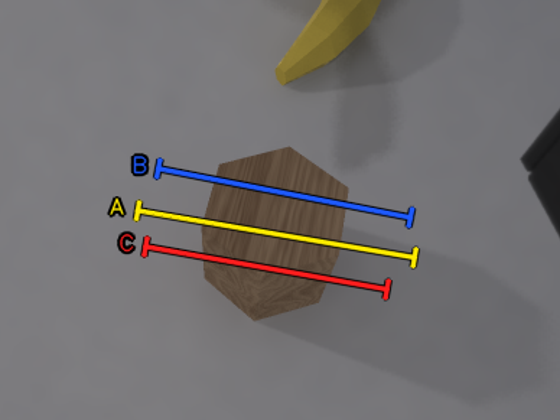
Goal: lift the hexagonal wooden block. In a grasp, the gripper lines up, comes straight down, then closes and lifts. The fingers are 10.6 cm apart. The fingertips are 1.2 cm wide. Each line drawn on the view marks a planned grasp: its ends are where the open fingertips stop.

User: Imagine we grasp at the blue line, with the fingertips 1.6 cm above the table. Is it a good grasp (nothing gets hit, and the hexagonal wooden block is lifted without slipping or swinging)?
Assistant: No.
